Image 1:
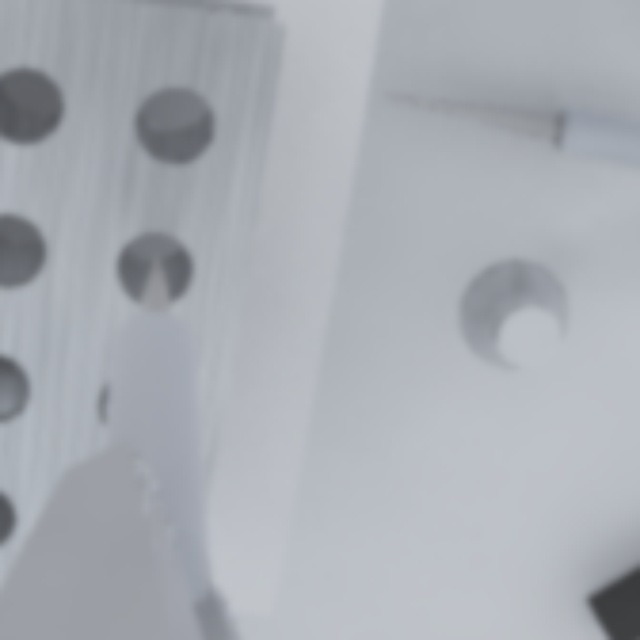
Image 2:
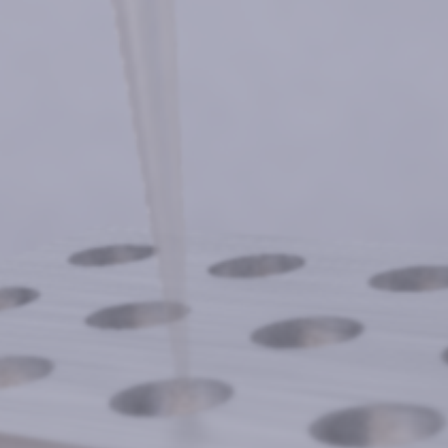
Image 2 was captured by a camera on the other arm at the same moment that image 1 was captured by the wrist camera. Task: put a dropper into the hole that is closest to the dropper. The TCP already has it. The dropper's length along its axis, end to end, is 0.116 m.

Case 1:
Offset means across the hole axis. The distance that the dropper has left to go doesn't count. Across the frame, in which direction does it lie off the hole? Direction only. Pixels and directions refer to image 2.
right
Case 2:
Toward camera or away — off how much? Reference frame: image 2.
1 mm toward the camera.
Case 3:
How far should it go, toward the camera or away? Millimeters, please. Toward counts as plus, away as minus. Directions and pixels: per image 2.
-1 mm
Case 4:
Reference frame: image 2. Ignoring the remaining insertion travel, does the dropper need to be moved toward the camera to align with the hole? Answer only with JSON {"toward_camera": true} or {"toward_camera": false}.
{"toward_camera": false}
